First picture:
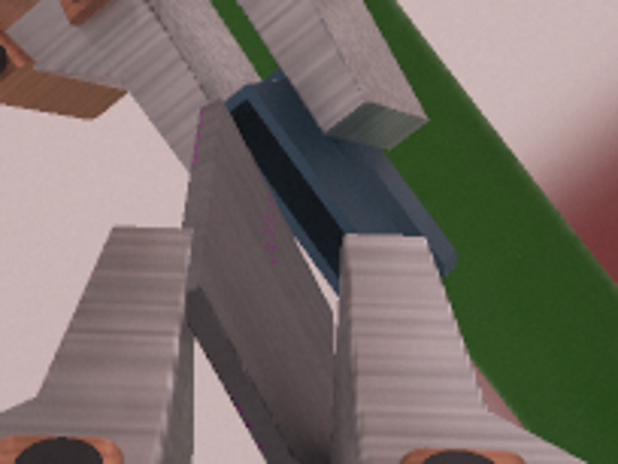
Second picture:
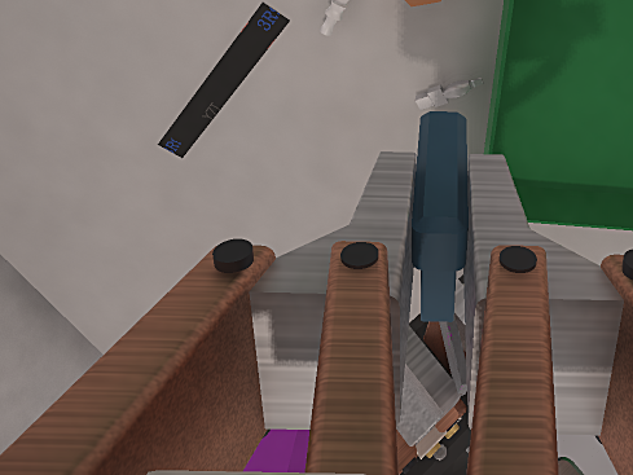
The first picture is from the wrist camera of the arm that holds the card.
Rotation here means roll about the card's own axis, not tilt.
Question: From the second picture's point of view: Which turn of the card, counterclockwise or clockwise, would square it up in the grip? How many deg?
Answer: Counterclockwise, 26.8 degrees

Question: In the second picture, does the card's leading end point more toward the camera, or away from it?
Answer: Toward

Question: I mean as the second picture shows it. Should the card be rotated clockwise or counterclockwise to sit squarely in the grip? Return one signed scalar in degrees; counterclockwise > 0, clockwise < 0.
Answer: 26.8

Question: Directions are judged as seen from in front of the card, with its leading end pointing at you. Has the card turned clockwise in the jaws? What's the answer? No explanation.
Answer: Yes

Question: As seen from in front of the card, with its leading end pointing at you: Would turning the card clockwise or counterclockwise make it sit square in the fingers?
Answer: Counterclockwise
